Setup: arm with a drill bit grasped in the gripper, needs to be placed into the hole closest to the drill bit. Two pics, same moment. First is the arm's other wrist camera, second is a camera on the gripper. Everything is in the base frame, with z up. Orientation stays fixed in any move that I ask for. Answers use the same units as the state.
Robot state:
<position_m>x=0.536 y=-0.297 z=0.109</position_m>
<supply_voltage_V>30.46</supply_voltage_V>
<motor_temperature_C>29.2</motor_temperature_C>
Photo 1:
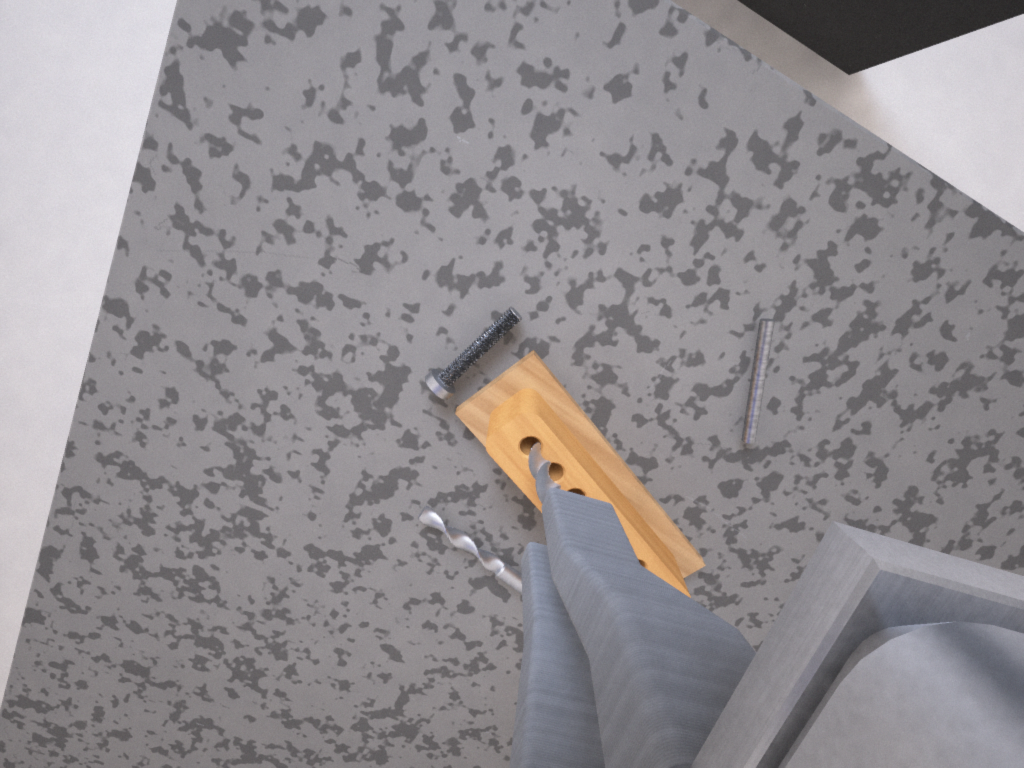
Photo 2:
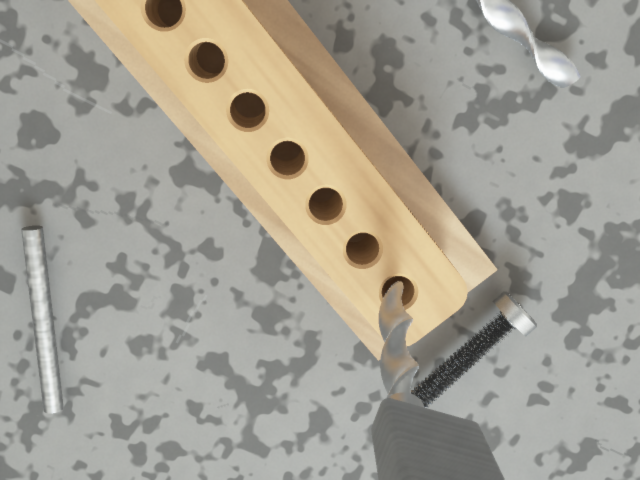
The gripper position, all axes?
x=0.536 y=-0.297 z=0.109
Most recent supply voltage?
30.46 V
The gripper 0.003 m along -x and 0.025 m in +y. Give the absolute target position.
x=0.533 y=-0.272 z=0.109
